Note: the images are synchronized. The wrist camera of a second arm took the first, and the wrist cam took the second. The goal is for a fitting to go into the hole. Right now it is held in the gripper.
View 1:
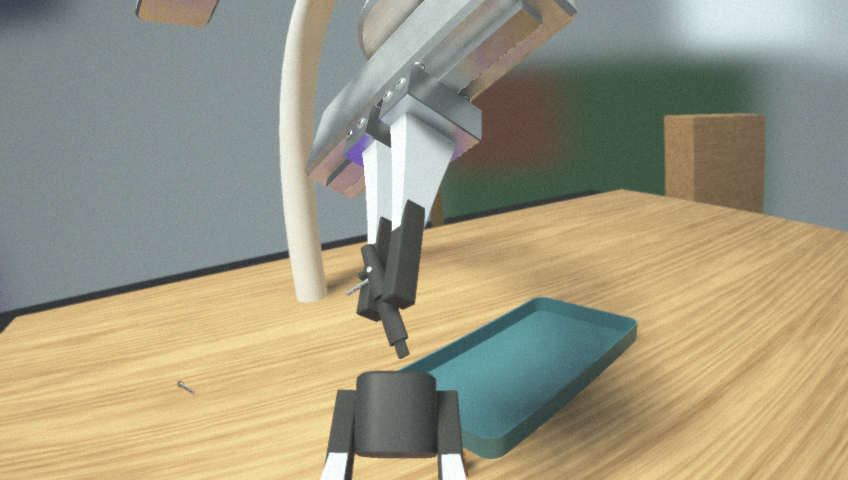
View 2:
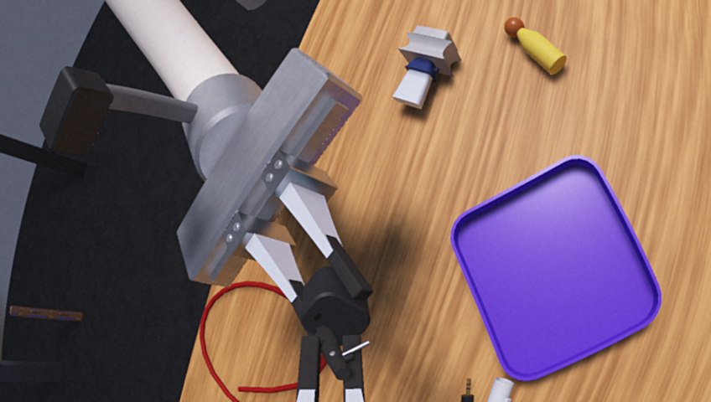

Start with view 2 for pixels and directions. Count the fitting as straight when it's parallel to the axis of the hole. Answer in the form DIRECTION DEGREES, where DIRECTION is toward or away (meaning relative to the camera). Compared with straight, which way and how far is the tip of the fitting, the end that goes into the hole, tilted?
away 15
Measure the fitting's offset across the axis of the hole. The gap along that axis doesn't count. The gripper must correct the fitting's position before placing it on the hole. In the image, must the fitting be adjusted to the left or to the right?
To the left
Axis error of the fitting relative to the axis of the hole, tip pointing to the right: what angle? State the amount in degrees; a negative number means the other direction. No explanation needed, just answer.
-11
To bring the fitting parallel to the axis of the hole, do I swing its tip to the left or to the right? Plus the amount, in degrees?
11 degrees right
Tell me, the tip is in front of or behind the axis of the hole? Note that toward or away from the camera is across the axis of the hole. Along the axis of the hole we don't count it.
Behind
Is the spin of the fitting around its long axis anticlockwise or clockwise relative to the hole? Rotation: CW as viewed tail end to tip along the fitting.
Clockwise
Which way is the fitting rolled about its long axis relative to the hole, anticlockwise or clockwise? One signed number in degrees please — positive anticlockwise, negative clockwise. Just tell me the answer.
-33
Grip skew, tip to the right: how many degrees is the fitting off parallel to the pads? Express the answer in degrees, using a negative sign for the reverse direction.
-13
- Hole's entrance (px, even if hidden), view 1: [404, 375]
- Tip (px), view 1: [404, 356]
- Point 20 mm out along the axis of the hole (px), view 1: [404, 308]
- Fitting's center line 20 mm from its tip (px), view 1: [383, 295]
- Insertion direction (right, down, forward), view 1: [0.01, 0.87, -0.50]
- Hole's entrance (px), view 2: [317, 317]
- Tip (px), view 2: [320, 327]
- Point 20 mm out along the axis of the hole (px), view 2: [316, 350]
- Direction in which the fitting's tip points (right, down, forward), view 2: [-0.25, -0.09, 0.96]
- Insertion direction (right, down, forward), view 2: [-0.05, -0.34, 0.94]
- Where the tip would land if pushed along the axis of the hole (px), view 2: [320, 319]
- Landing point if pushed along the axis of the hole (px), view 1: [404, 376]
